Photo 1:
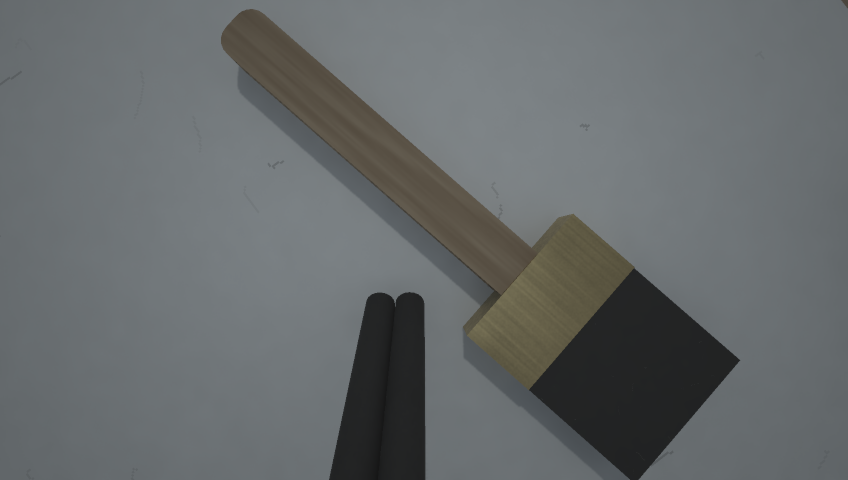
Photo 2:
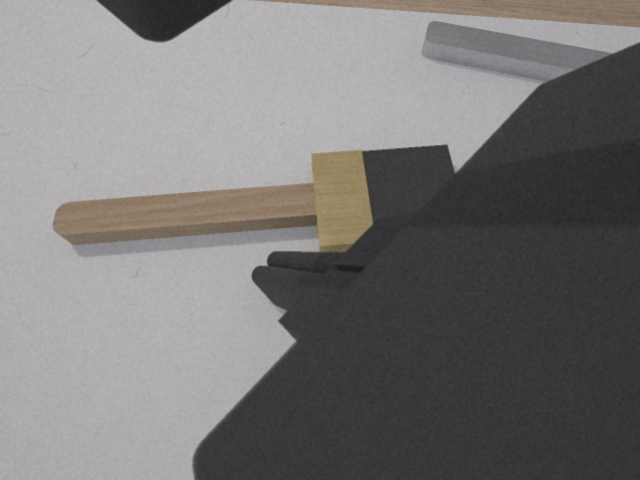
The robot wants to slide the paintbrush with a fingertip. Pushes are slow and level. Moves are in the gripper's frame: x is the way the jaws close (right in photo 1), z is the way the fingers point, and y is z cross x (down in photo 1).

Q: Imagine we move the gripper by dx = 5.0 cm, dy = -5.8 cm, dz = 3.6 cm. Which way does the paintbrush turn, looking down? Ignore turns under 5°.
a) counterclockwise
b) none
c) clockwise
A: c

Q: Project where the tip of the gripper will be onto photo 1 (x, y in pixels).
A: (539, 113)

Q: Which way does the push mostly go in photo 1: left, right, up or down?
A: up
